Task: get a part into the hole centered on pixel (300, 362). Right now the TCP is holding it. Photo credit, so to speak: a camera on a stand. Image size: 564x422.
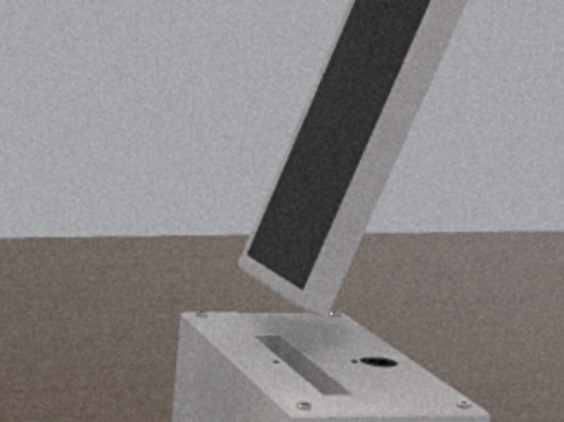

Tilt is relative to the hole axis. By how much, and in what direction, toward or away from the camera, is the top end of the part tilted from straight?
8° away from the camera
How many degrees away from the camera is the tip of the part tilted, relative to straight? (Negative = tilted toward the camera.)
-8°
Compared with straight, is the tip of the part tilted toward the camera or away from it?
The tip is tilted 8° toward the camera.
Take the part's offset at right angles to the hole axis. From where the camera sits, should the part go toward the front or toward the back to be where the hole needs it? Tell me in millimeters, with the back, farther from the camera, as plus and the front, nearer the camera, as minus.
-24.8 mm
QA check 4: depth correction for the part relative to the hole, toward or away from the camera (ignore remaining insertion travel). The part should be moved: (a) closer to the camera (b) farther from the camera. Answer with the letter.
a
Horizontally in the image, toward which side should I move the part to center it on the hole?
The right.
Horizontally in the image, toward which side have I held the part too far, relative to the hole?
The left.
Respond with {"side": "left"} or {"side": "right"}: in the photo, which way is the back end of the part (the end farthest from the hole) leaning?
{"side": "right"}
